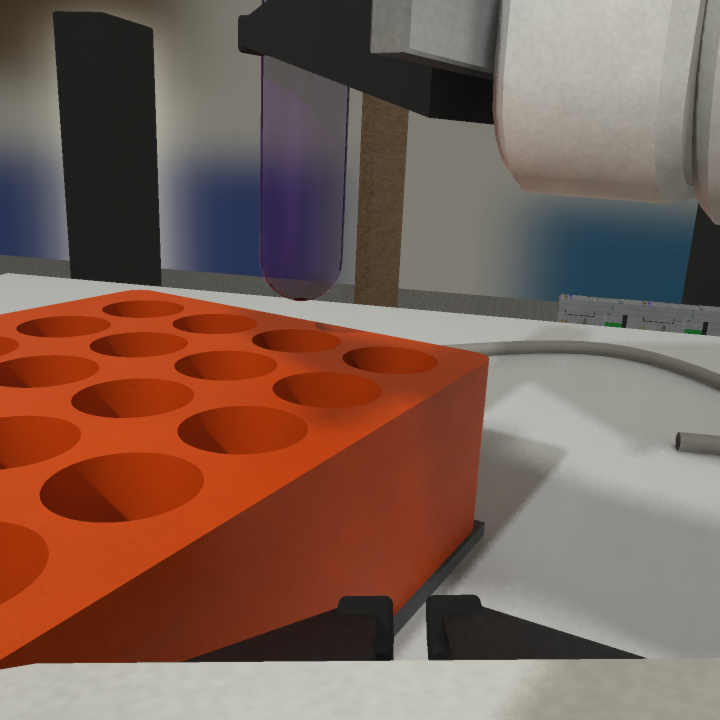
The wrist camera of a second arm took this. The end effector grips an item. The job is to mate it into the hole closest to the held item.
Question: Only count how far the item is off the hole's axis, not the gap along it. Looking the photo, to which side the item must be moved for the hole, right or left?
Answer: Left

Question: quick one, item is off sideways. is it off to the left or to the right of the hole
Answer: to the right

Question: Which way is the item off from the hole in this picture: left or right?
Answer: right
